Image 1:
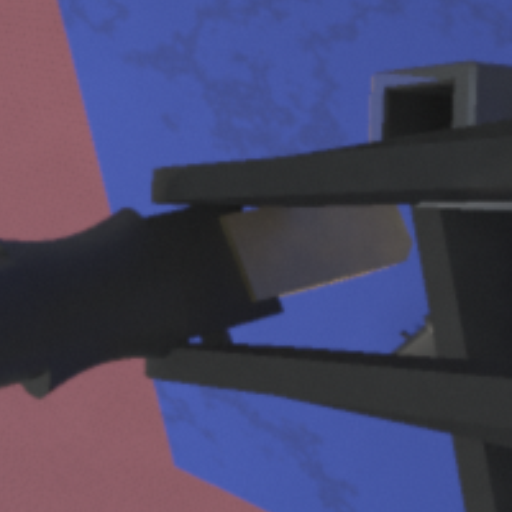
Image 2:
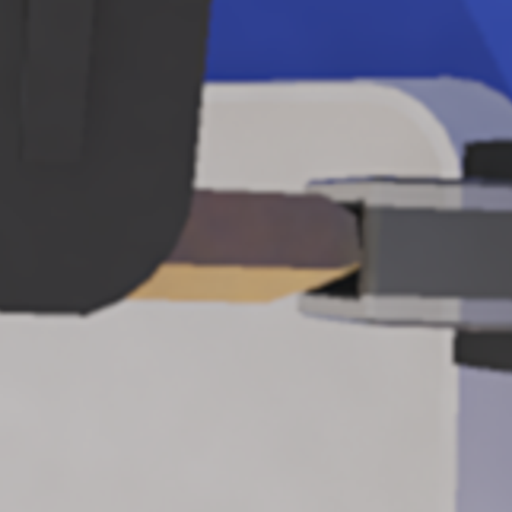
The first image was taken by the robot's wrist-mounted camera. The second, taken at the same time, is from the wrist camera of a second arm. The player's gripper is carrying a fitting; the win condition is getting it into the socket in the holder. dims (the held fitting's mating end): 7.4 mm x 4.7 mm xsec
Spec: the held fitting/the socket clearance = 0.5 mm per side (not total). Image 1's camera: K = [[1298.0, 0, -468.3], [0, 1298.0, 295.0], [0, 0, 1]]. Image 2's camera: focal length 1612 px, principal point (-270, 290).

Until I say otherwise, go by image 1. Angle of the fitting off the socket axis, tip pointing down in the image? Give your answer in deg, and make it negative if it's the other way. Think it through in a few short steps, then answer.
Tip at (388, 223)
30 mm back along its center line: (137, 286)
If it were straight, that would be at (134, 211)
The difference has a component of 74.1 px down in the image
At about 12.38 px/mm, that's 74.1 / 12.38 = 6.0 mm
Its rear end leans asin(6.0 / 30) = 12° that way, so its tip points up in the image
Answer: -12

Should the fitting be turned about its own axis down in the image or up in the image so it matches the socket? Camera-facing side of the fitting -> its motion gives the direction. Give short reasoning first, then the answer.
Across its tip, its midline runs from (378, 199) to (398, 248)
Matched to the socket, that would run from (385, 198) to (390, 249)
So it's rolled about 18° up in the image
Answer: down

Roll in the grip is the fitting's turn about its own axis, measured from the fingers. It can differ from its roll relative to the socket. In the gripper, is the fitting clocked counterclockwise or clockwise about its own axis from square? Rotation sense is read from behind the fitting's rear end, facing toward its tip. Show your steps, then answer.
Across its tip, its midline runs from (378, 199) to (398, 248)
Square in the fingers, that would run from (385, 198) to (390, 249)
So it's rolled about 18° counterclockwise
Answer: counterclockwise

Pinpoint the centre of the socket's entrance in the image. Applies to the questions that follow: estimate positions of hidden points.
(416, 133)

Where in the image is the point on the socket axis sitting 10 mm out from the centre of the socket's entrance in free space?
(338, 127)

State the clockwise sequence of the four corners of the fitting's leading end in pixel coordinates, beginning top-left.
(363, 205), (392, 194), (413, 243), (383, 252)

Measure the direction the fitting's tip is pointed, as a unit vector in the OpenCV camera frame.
[0.91, -0.19, 0.36]

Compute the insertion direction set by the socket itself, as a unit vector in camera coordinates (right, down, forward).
[0.93, 0.01, 0.37]

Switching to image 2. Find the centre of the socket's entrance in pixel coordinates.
(332, 249)

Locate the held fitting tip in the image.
(336, 251)

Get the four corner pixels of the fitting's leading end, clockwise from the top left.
(312, 239), (355, 217), (362, 264), (318, 285)

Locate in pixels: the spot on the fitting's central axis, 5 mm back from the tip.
(262, 249)

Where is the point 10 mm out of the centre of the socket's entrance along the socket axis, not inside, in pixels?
(182, 244)

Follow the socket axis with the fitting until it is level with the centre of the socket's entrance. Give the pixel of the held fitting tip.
(386, 253)

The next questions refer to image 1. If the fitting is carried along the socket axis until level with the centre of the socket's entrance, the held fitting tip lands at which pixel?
(411, 224)
